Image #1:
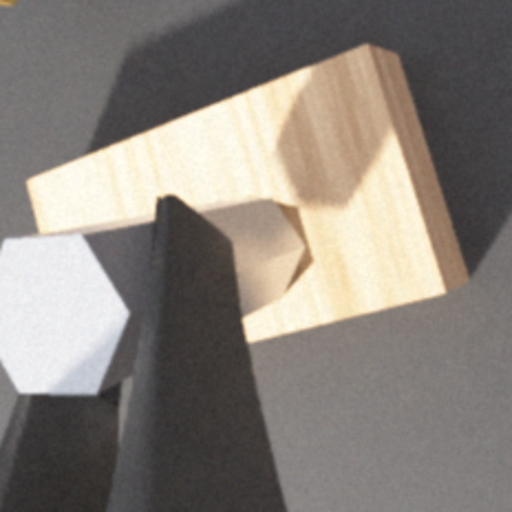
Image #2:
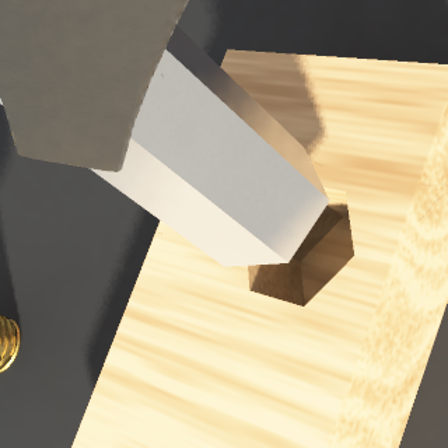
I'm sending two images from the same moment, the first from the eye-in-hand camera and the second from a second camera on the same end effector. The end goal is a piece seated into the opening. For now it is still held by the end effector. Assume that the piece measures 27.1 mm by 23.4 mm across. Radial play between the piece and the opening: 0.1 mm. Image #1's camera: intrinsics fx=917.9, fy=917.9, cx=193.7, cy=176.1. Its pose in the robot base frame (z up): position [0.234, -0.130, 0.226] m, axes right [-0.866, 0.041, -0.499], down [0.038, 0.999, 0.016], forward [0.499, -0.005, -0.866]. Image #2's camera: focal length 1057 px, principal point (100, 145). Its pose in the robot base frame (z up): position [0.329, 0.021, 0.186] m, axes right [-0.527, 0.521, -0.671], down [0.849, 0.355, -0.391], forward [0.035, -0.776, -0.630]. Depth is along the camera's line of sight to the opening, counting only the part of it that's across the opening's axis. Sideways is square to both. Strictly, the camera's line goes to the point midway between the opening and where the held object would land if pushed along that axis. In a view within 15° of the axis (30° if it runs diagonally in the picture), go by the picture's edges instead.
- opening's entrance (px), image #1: (263, 247)
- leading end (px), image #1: (249, 249)
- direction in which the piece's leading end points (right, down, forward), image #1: [0.41, -0.05, 0.91]
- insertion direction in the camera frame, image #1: [0.50, -0.02, 0.87]
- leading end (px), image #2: (264, 207)
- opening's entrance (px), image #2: (296, 241)
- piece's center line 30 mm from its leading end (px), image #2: (176, 132)
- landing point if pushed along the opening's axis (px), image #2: (301, 229)
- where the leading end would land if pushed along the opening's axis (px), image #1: (272, 244)
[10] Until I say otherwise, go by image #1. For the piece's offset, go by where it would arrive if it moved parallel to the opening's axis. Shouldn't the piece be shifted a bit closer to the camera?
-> No
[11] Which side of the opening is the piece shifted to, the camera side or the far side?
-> The camera side, 2.5 mm.
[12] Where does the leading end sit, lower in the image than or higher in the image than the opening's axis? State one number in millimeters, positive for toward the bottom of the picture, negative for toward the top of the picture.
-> -0.1
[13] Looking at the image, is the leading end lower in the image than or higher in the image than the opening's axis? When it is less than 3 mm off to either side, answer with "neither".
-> neither
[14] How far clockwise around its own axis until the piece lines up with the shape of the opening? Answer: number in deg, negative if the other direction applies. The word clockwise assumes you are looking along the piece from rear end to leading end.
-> +17
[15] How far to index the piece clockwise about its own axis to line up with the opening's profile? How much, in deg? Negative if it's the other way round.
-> +17
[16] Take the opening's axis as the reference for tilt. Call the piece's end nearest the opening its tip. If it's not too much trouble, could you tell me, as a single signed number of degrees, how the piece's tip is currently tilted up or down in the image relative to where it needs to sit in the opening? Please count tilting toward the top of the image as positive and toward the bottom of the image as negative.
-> +3°
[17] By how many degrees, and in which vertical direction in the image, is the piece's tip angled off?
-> 3° up
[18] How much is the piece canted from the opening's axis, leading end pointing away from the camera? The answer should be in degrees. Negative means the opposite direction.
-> +5
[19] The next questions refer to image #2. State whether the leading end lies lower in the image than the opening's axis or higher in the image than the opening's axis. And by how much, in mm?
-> higher, 2.4 mm
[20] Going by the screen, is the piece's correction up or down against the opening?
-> The correction is down on the screen.
